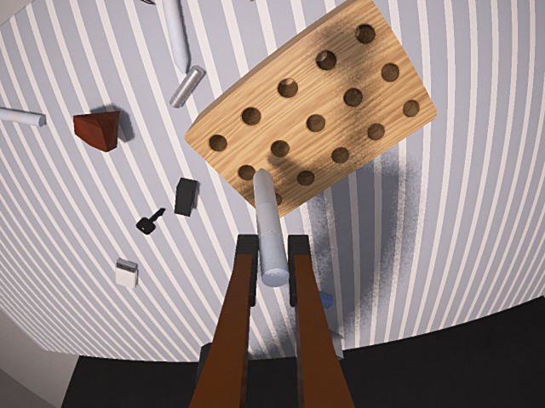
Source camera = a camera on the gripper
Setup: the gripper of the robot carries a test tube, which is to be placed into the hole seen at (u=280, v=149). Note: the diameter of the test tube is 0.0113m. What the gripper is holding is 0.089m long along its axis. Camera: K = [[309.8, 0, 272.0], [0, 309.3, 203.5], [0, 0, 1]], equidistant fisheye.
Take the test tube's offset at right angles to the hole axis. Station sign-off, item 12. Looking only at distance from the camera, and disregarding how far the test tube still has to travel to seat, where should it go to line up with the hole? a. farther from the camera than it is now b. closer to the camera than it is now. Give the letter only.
b

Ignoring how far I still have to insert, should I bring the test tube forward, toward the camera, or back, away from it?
I should bring it forward.

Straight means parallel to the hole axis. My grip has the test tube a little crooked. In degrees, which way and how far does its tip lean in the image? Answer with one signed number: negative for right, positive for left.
6°

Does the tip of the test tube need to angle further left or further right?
Further right

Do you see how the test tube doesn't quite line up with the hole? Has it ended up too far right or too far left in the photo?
It's ended up too far left.

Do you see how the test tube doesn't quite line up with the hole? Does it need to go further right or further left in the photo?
It needs to go further right.
